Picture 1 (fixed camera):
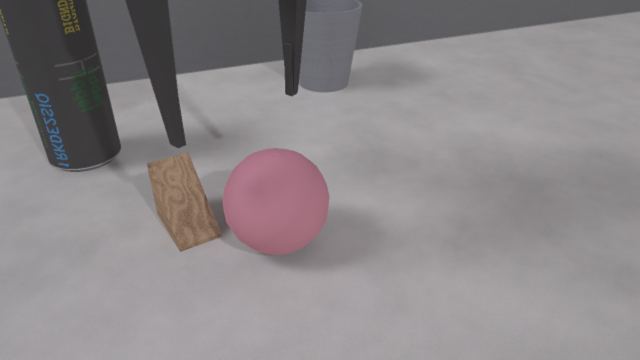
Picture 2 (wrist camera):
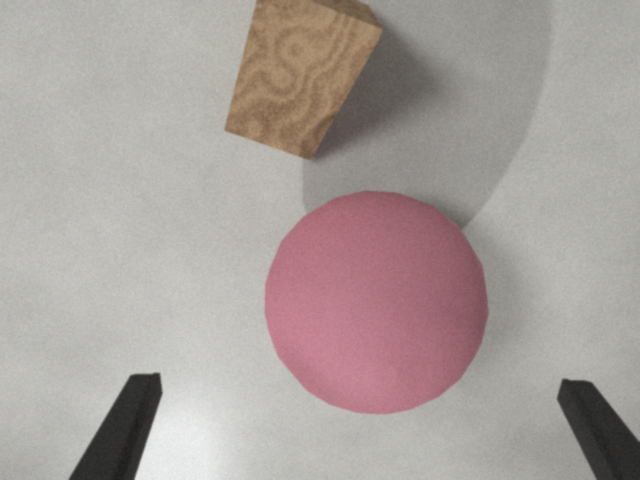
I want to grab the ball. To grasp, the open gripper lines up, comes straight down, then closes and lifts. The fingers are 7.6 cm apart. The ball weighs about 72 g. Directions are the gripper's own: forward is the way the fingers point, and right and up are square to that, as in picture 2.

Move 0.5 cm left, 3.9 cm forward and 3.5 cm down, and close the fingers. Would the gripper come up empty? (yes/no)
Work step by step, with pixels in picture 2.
Open fingertips: (187, 381) and (463, 385)
Their height above the table: 4.3 cm
Way in: clear.
The fingers overlap it by 1.3 cm from their tips.
They meet a corner or a slope.
That's too steep for friction to hold.
Answer: yes

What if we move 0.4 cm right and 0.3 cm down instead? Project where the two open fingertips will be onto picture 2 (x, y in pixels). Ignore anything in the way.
(181, 394) and (573, 400)
